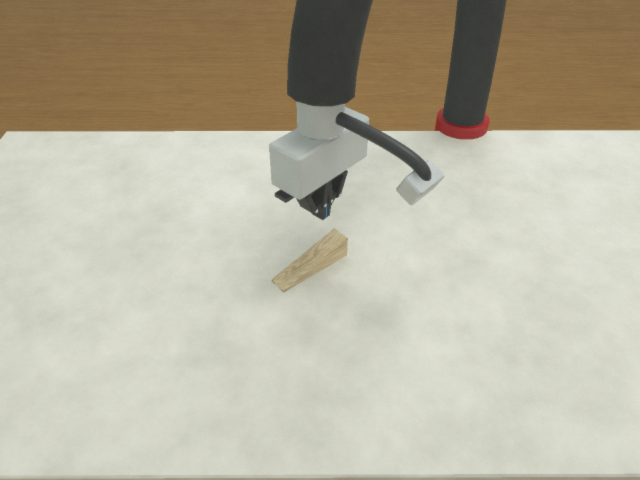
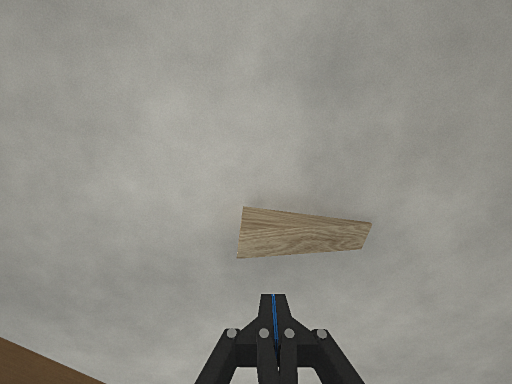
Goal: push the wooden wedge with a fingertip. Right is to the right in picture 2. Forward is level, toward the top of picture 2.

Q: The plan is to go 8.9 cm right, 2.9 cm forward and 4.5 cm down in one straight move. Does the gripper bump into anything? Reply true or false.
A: false
